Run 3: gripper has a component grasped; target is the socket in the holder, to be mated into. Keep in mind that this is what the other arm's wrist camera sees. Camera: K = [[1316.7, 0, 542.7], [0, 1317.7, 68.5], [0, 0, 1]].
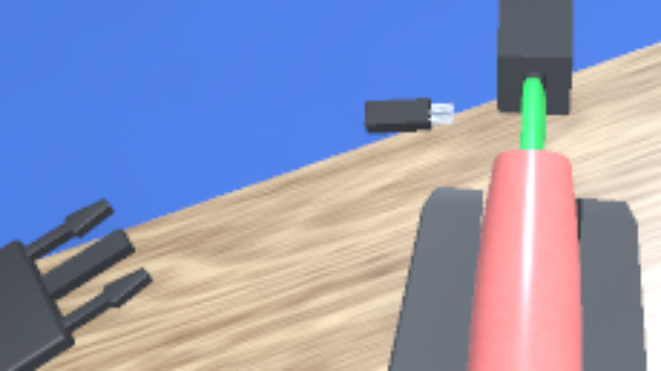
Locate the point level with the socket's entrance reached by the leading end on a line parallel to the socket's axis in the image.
[535, 71]
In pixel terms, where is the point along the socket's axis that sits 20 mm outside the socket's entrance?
[530, 265]
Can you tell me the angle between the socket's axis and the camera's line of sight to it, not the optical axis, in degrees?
57
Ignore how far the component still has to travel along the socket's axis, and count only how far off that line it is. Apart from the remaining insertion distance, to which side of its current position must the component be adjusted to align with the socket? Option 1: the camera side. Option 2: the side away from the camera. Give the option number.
2
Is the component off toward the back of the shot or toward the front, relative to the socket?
Toward the front
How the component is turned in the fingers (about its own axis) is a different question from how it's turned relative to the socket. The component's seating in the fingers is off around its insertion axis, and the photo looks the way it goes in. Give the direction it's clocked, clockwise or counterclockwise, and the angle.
counterclockwise, 19°
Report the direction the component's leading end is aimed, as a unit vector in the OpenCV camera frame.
[0.03, -0.91, 0.41]
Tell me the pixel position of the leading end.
[535, 86]
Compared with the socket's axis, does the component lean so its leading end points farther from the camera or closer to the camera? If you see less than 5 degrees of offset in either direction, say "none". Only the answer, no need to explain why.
closer
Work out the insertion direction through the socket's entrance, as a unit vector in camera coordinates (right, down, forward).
[0.01, -0.83, 0.56]
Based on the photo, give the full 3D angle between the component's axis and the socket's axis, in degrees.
10
